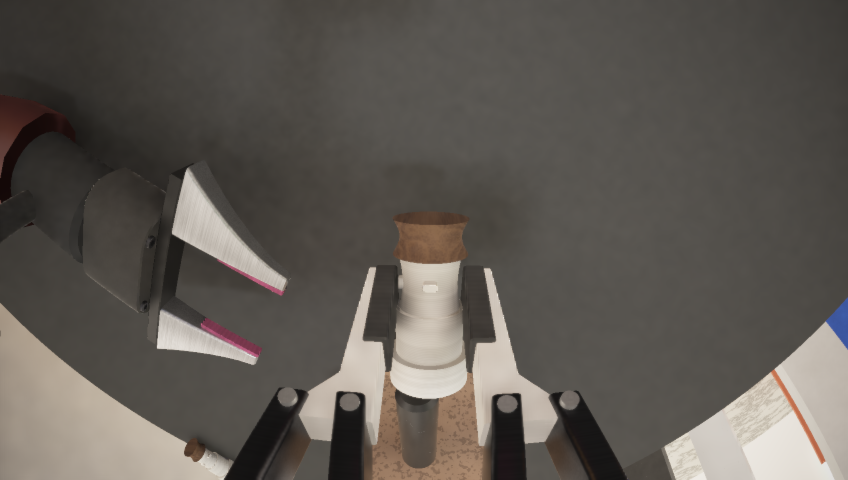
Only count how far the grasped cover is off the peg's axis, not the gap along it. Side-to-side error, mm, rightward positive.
4.3 mm

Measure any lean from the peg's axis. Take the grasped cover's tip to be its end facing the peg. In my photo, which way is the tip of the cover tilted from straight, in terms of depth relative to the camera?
Toward the camera

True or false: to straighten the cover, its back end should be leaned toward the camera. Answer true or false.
true

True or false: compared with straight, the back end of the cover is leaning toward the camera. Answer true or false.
false

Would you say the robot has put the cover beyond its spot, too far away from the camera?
Yes

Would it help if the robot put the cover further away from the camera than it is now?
No
